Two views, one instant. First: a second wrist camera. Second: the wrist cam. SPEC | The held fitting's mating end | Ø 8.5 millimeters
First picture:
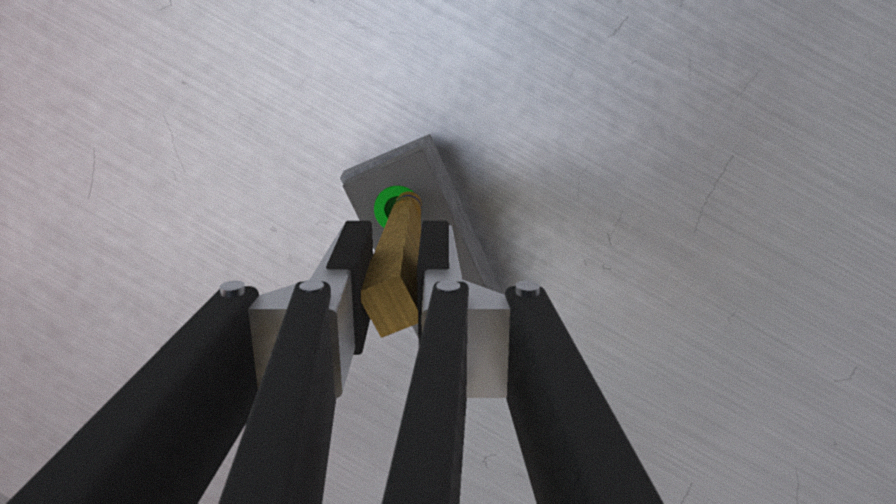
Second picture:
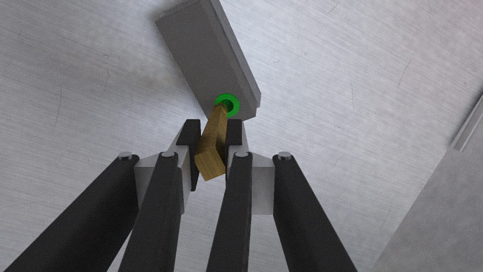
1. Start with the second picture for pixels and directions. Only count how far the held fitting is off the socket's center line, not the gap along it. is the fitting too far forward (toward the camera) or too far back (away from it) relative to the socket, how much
too far back, 3.0 mm
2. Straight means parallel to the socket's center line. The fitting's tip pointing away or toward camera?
away
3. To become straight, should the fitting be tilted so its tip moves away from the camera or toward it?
It should be tilted so its tip moves toward the camera.
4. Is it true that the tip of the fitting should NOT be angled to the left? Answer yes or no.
yes
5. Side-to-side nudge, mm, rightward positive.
3.0 mm
